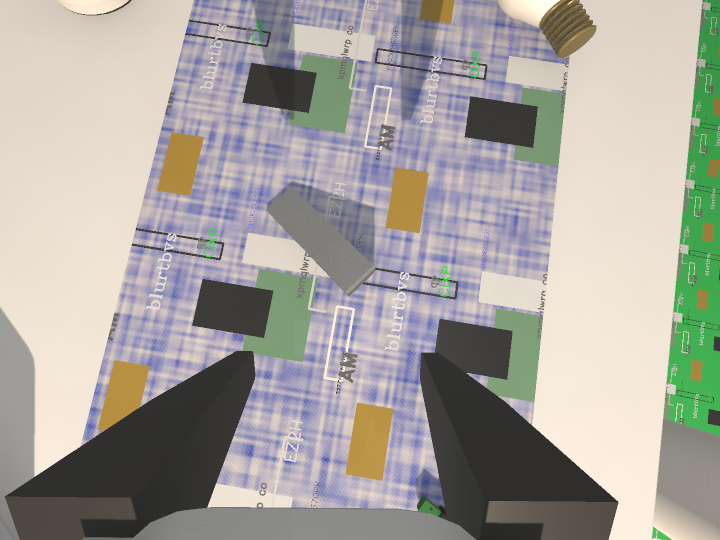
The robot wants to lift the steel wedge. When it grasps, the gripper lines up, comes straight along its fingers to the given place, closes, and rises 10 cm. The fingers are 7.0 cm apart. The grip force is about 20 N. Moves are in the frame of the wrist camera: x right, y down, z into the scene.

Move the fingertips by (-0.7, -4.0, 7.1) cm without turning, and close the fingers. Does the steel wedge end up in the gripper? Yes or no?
No

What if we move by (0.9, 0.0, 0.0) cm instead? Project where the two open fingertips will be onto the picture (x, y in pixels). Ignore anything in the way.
(275, 363) and (441, 365)

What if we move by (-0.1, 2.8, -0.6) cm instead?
(248, 435) and (420, 436)

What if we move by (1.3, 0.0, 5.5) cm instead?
(304, 339) and (427, 340)

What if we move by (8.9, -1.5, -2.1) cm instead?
(482, 336) and (674, 337)

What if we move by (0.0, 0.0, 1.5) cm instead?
(263, 355) and (414, 357)

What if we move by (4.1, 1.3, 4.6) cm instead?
(353, 367) and (482, 368)

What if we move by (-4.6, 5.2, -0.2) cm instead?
(141, 490) and (309, 491)
